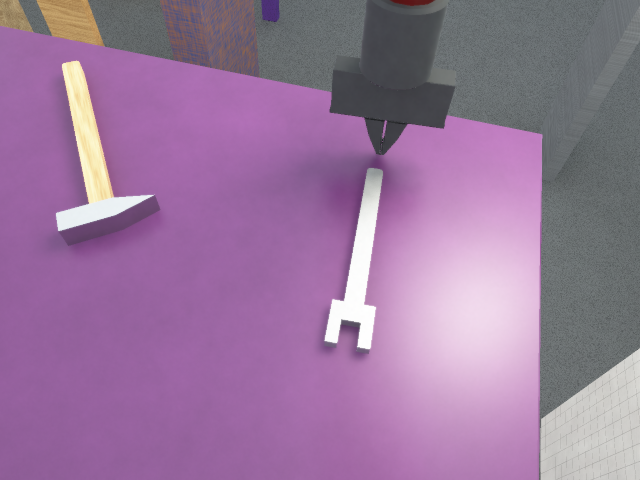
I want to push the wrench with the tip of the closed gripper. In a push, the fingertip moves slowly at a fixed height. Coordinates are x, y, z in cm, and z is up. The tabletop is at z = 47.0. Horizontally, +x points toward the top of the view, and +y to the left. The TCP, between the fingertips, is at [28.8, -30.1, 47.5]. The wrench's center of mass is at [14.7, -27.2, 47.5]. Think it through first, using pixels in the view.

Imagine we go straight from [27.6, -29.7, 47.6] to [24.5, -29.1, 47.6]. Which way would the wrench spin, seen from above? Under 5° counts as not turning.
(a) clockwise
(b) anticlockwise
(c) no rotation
Center of mass: [361, 256]
Path: [377, 159] to [374, 180]
Looking along the push, its line passes 0.1 cm left of the center of mass.
That leaves almost no lever to turn it.
Answer: c
